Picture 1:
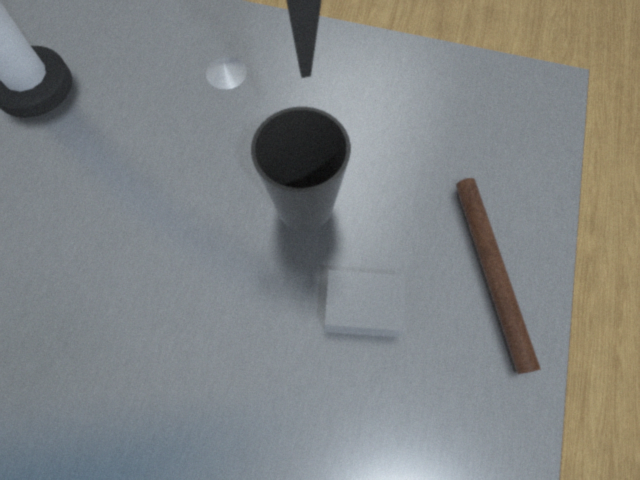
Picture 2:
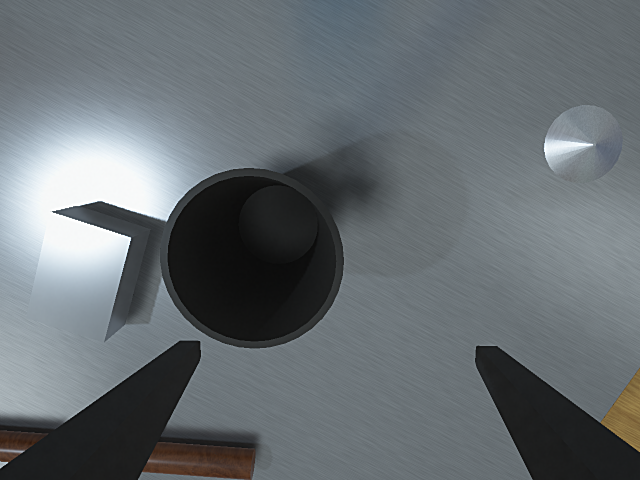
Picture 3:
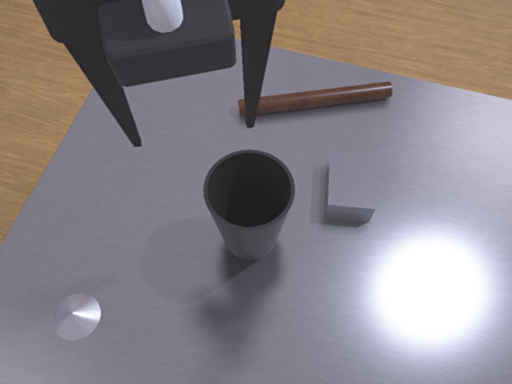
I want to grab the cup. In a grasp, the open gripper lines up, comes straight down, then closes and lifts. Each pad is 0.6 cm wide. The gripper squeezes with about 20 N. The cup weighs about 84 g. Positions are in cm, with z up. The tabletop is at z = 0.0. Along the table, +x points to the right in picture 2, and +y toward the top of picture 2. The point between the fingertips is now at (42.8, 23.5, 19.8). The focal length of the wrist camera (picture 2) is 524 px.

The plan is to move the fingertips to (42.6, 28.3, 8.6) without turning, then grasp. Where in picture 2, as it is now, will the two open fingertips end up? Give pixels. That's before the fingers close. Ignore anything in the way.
(251, 166) and (416, 167)

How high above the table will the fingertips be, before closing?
8.6 cm

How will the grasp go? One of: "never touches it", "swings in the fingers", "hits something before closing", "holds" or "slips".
hits something before closing
